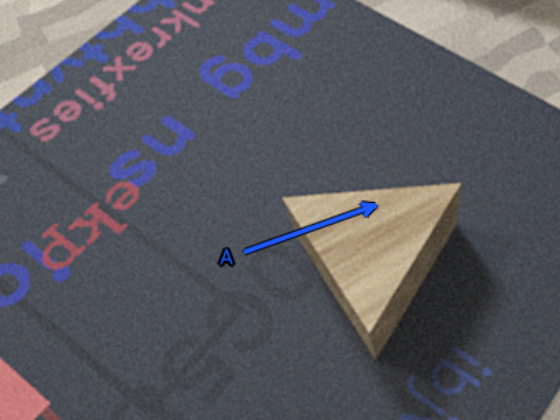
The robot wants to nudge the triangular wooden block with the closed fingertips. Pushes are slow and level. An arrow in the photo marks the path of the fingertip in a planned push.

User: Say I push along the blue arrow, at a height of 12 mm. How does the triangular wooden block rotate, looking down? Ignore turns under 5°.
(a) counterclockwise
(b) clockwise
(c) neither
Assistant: b
